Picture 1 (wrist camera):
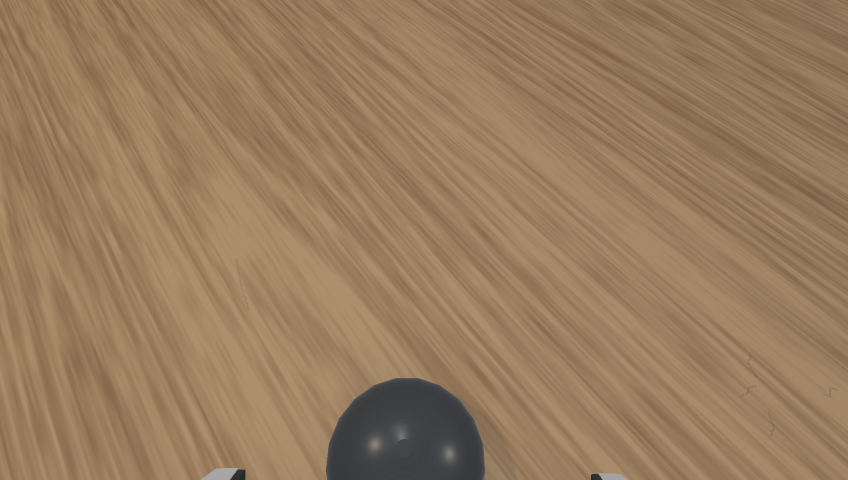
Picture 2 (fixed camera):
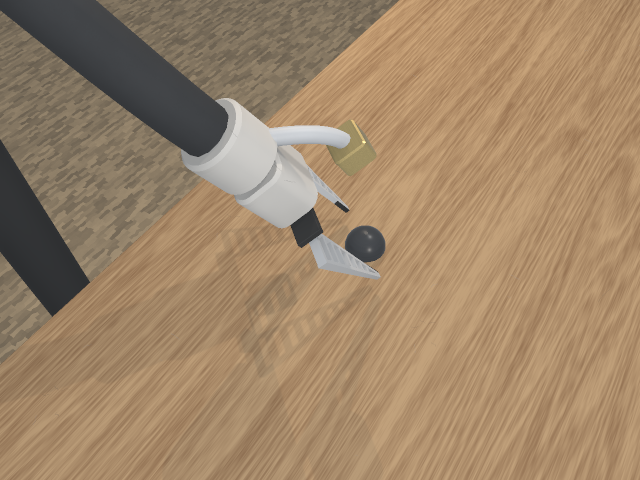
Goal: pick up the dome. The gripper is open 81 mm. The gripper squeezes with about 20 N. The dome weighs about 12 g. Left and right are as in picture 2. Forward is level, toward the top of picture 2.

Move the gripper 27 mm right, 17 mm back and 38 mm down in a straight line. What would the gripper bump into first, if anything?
The table
